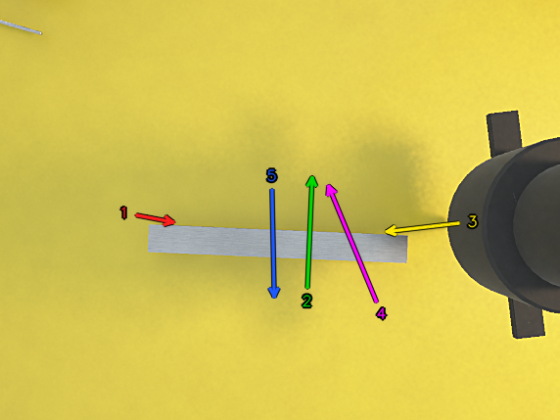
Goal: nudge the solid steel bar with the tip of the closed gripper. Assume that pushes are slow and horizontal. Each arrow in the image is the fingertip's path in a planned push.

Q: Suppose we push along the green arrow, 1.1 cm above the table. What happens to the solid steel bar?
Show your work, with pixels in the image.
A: The push goes from (307, 287) to (312, 177).
In the image, it goes mostly up.
The center of mass is at (278, 243).
The push's line passes right of the center of mass.
Pushing up, right of the center of mass, turns it counterclockwise.
Answer: It slides, and turns counterclockwise by about 35° (seen from above).
